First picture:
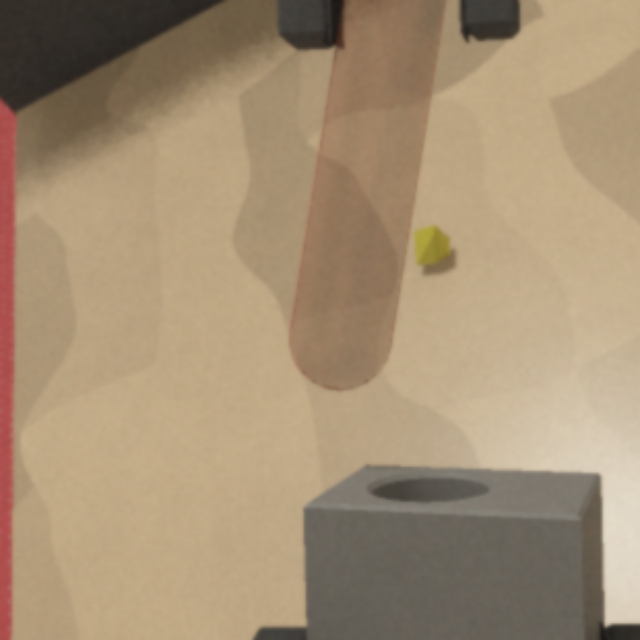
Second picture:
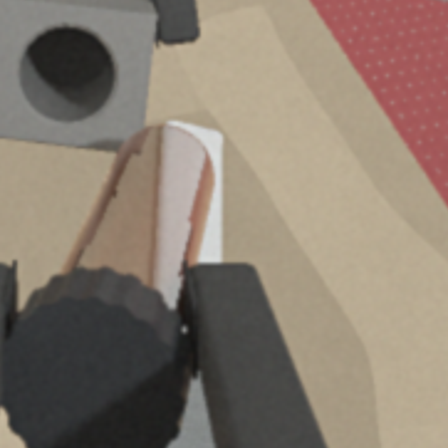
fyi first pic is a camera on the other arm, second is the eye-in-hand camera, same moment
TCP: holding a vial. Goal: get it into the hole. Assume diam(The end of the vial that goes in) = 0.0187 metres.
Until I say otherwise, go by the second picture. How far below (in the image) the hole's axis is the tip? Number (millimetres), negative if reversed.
13.4

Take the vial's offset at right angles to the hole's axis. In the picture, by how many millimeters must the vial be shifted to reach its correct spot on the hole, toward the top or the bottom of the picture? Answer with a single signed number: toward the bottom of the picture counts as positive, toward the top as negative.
-13.4 mm

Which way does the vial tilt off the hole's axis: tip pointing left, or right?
right

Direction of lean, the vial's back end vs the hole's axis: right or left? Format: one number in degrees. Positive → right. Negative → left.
-10

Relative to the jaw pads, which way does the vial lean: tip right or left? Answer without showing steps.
right

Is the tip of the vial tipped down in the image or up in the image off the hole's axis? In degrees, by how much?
4° up

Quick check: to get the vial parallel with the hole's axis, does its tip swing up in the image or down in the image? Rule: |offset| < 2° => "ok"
down

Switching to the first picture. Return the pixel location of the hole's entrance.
(430, 486)

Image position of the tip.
(332, 389)

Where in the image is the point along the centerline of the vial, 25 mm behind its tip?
(354, 252)

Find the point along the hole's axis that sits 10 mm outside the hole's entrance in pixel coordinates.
(429, 425)

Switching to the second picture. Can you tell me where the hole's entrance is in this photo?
(66, 75)

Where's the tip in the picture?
(169, 160)

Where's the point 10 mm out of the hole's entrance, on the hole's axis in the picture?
(65, 84)

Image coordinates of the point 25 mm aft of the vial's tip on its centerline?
(152, 207)

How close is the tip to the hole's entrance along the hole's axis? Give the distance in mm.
14.2 mm

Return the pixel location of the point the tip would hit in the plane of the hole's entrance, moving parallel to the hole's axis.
(164, 142)

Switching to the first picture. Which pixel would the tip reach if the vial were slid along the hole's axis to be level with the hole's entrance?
(334, 467)

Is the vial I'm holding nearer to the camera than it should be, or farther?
It's farther than it should be.

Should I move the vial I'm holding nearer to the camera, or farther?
I should move it nearer.

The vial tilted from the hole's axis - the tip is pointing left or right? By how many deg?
11° left

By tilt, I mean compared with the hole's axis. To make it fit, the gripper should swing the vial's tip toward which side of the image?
Right
